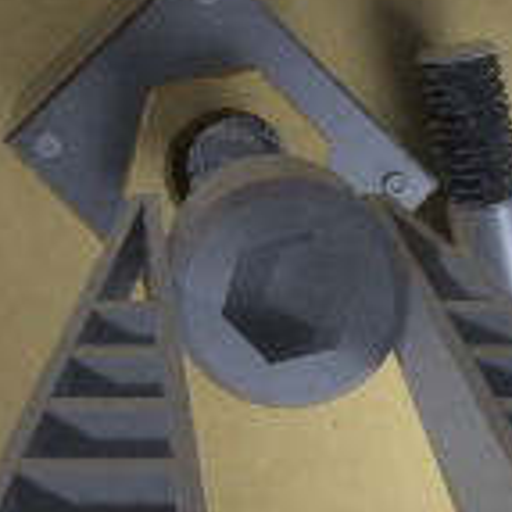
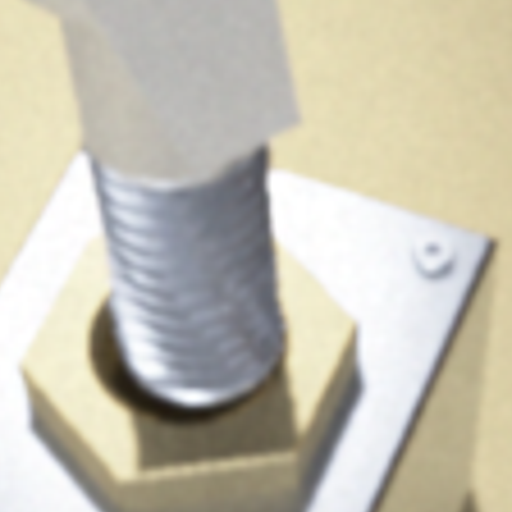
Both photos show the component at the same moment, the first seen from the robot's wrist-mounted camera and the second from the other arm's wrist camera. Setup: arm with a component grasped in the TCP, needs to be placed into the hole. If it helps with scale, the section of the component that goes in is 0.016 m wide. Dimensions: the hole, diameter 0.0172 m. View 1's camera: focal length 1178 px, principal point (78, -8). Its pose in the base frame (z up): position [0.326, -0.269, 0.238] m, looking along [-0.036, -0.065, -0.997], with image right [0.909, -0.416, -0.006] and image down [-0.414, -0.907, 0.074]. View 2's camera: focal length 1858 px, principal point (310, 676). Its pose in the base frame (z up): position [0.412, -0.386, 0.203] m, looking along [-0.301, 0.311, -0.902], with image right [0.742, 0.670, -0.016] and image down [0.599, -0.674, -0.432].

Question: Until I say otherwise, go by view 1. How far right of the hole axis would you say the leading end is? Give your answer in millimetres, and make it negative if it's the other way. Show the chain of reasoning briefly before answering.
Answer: Leading end at (237, 166), hole at (226, 170)
Gap along the axis ≈ 1.3 mm
Pushed straight in, it lands at (236, 164)
Its miss has a component of 9.6 px right
Scale that way ≈ 6.36 px/mm
Offset = 9.6 / 6.36 = 1.5 mm
=> 1.5
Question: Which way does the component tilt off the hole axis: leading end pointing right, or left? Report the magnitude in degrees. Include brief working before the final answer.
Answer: Leading end at (237, 166)
50 mm back along its center line: (274, 262)
If it were straight, that would be at (294, 263)
The difference has a component of 19.6 px left
At about 8.8 px/mm, that's 19.6 / 8.8 = 2.2 mm
Its rear end leans asin(2.2 / 50) = 3° that way, so its leading end points right
=> 3° right
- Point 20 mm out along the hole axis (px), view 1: (243, 202)
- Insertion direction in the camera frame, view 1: [0.01, -0.07, 1.00]
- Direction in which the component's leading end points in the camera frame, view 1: [0.05, -0.07, 1.00]
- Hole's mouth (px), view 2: (188, 340)
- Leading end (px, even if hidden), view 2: (202, 340)
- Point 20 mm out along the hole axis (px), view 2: (171, 203)
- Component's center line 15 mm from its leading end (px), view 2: (188, 234)
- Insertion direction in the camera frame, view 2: [0.02, 0.43, 0.90]
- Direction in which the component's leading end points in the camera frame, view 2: [0.03, 0.47, 0.88]
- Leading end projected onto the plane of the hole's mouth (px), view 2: (203, 348)
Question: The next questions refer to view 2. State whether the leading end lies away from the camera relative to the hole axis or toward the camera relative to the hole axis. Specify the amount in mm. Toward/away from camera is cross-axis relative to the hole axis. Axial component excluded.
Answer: 1.2 mm toward
